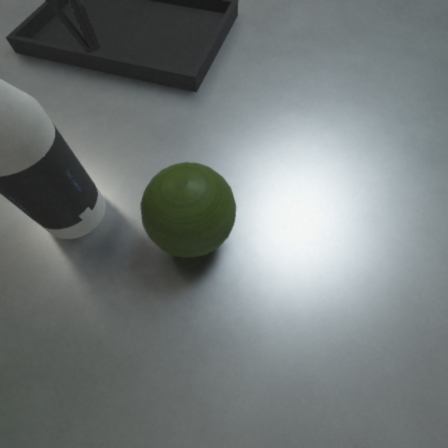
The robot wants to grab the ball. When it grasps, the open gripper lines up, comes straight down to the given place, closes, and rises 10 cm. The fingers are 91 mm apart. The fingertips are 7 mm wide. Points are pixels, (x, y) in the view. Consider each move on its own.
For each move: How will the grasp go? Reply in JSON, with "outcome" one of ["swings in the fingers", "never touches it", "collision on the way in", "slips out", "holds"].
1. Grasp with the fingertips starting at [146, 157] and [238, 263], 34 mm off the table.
{"outcome": "holds"}
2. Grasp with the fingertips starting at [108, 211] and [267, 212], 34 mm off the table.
{"outcome": "holds"}
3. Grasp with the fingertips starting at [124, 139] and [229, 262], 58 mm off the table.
{"outcome": "never touches it"}
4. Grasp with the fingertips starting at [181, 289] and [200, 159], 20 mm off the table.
{"outcome": "holds"}
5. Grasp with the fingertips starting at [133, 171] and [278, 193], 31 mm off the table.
{"outcome": "slips out"}
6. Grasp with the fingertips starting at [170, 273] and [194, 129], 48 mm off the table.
{"outcome": "slips out"}
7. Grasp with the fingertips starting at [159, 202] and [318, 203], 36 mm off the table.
{"outcome": "collision on the way in"}
